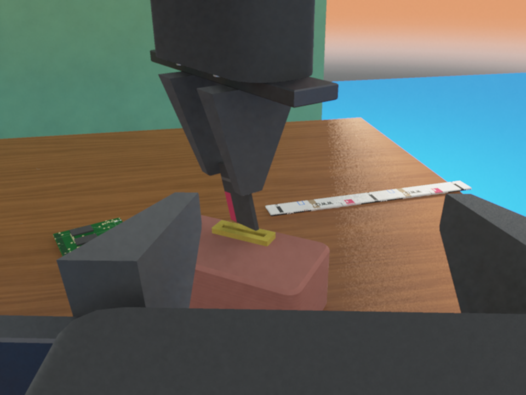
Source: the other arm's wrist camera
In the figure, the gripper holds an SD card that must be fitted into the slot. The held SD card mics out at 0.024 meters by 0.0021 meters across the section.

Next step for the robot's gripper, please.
Tilt the SD card's rear end 10 deg to the right and 5 deg nearer to the camera, pivoting on its lower end. Roll it 29 deg anticlockwise, as seen from its rear end. Shift the SD card 0.8 mm to the left and 0.9 mm further from the camera. Then slide it straight in.
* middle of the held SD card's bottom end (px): (244, 224)
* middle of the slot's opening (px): (243, 230)
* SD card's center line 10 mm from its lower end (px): (240, 206)
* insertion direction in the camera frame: [0.01, 0.91, 0.42]
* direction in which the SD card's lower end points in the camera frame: [0.19, 0.92, 0.34]
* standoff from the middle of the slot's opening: 3.7 mm
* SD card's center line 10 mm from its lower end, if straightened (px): (244, 206)
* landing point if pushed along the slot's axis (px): (244, 231)
